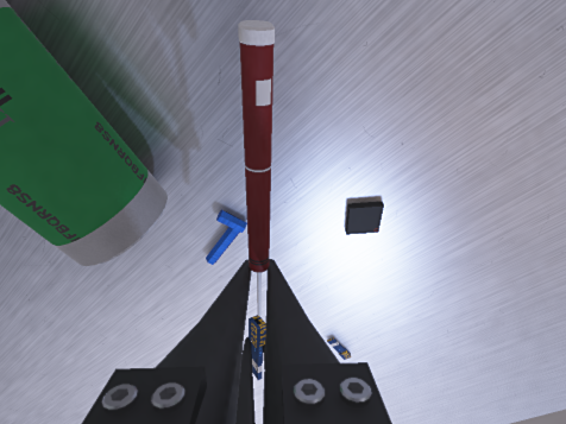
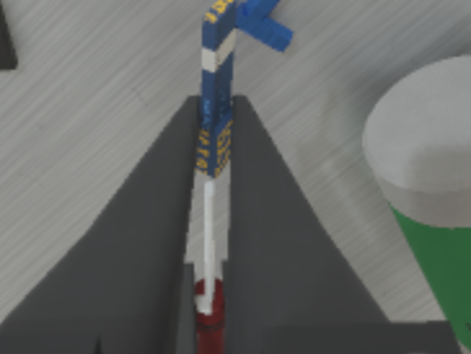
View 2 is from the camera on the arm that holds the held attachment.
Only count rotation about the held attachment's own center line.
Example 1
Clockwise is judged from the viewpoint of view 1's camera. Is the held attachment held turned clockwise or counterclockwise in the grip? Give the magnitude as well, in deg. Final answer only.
Counterclockwise, 27°

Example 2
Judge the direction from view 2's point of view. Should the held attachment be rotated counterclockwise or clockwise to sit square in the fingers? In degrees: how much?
Counterclockwise, 27°

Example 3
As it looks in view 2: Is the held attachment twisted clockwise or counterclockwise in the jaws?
Clockwise
